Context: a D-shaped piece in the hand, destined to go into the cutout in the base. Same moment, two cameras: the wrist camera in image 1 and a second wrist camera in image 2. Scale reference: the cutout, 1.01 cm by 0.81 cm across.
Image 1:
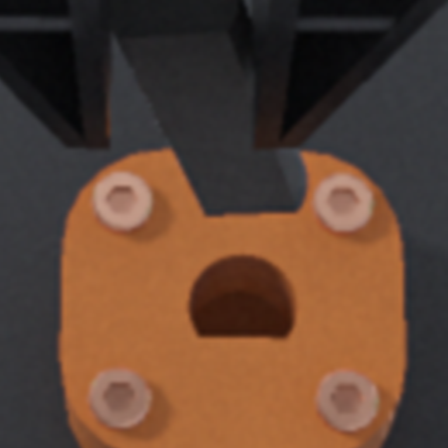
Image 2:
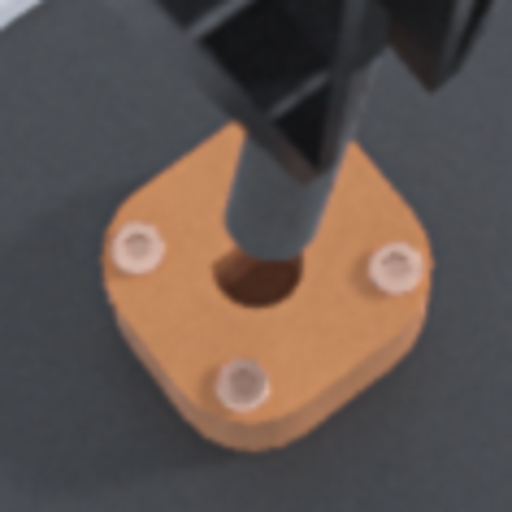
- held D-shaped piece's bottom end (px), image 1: (251,183)
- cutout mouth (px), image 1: (242,306)
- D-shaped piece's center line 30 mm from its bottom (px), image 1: (196,54)
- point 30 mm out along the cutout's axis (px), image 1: (251,207)
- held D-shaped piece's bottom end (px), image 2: (271,215)
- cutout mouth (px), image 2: (257,263)
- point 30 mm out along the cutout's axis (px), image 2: (250,175)
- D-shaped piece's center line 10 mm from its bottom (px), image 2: (284,173)
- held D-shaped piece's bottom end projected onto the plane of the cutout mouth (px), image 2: (275,288)
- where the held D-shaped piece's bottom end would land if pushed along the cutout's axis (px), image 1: (244,272)

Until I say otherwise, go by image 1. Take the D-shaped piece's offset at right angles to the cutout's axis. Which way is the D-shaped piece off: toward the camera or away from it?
Away from the camera, 3 mm.

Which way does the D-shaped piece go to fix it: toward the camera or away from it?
Toward the camera, 3 mm.

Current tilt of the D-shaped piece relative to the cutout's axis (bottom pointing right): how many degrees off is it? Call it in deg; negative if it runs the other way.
9.6

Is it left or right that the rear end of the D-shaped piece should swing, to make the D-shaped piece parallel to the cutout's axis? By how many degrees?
right, 9.6°

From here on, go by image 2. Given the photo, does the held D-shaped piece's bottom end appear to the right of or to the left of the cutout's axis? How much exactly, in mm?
right, 2 mm

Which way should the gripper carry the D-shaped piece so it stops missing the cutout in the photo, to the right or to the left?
It should carry it to the left.

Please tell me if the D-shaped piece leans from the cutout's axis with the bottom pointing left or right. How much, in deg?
left, 8.2°
